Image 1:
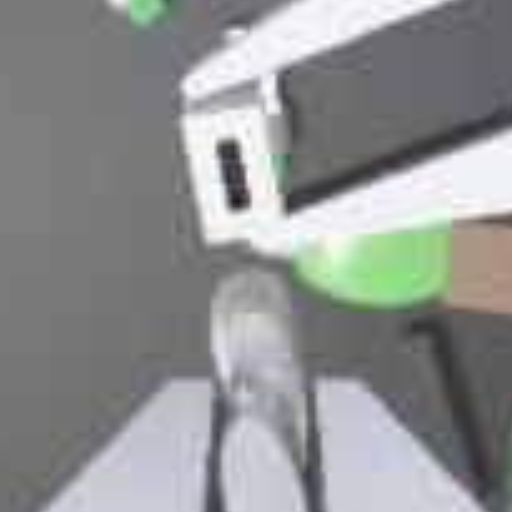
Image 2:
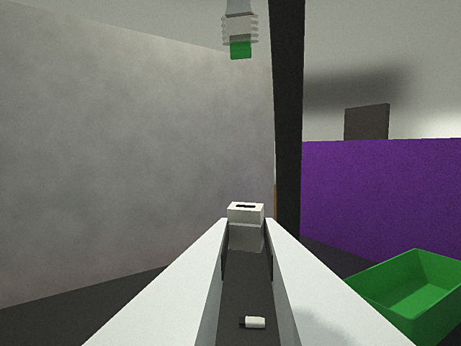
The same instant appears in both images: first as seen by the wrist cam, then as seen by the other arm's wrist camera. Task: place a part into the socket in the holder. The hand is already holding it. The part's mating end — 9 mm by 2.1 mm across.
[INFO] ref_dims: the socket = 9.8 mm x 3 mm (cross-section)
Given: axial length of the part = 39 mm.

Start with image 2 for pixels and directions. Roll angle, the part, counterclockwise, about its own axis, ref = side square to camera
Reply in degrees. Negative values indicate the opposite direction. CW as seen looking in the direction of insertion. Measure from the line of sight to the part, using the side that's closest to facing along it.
-11
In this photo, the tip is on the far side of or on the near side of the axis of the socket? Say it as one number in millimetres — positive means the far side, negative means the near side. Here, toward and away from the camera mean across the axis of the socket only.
-4.3
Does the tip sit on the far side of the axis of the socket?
No
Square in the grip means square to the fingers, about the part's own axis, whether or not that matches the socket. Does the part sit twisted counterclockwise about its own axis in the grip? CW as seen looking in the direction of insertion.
Yes
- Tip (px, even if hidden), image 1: (264, 329)
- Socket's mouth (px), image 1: (233, 175)
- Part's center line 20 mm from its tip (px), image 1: (264, 407)
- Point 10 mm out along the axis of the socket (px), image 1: (232, 193)
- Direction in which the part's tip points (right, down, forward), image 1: [0.07, -0.18, 0.98]
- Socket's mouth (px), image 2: (245, 206)
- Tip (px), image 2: (240, 58)
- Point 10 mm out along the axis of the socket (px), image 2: (244, 187)
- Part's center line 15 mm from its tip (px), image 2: (239, 19)
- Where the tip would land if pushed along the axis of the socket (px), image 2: (245, 209)
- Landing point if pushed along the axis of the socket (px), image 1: (263, 161)
